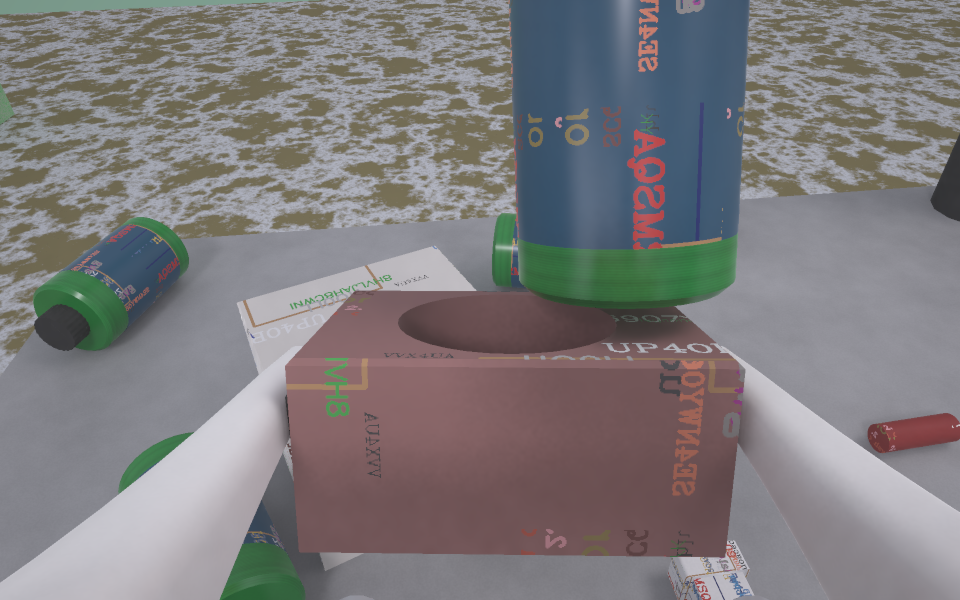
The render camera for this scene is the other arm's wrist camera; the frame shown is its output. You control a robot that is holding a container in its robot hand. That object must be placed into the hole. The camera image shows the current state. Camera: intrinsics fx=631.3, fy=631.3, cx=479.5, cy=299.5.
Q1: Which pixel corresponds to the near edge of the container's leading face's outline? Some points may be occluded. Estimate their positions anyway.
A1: (632, 308)
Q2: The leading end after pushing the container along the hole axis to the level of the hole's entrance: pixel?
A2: (621, 317)
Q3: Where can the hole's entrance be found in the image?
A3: (506, 319)
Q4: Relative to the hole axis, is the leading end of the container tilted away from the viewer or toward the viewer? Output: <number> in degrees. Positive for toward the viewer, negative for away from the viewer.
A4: -1
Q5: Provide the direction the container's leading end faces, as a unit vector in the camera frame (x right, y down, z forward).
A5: [0.05, 0.97, 0.25]
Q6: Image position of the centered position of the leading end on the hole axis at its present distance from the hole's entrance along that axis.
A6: (506, 284)
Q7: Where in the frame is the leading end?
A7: (623, 283)
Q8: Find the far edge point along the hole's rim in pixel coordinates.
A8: (515, 294)
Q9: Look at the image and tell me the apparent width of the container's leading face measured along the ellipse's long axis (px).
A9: 196
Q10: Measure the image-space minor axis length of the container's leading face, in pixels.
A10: 44
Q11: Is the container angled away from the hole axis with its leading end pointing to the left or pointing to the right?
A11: Right
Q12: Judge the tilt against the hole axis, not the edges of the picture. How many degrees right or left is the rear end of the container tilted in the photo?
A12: 3° left.
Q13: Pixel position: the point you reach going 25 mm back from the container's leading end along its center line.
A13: (623, 169)
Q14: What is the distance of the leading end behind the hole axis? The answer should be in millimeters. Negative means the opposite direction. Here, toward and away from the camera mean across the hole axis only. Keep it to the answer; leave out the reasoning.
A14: 5.0
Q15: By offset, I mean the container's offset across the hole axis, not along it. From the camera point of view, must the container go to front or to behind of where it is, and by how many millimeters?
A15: To front, 5.0 mm
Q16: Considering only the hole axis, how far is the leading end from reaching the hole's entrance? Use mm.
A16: 7.9 mm
